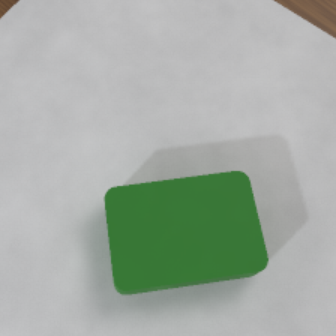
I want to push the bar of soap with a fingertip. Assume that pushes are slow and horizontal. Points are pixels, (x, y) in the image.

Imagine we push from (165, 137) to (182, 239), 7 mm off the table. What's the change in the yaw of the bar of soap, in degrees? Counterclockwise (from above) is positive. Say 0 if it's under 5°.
0
